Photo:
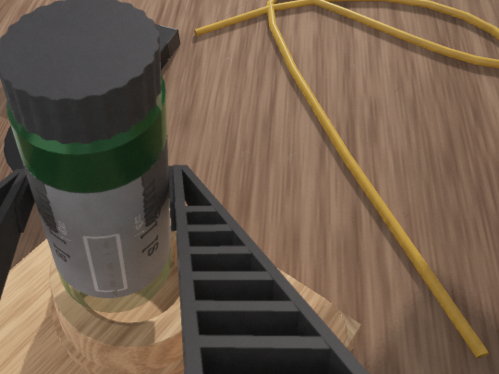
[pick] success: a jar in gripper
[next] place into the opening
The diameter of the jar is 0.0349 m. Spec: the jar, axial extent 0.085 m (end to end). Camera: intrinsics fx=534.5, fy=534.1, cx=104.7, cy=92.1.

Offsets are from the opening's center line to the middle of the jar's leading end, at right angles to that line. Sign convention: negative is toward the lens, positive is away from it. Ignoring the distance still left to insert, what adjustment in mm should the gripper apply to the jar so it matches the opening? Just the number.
4.0
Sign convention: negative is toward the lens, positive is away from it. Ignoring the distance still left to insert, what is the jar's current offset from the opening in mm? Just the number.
-4.0
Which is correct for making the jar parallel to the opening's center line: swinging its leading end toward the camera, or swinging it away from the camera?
Toward
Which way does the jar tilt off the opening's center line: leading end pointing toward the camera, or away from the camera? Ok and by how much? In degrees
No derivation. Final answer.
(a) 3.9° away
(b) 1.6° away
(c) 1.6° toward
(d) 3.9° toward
a
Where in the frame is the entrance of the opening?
(130, 266)
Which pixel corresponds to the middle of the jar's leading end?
(114, 260)
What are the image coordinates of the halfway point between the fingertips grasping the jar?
(101, 179)
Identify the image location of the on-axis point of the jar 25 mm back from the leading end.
(106, 214)
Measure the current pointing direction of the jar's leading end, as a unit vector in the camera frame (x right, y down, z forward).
[0.10, 0.73, 0.68]
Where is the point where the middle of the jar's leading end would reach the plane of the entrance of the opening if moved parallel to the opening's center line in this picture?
(117, 279)
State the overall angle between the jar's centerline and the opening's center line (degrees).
4.0
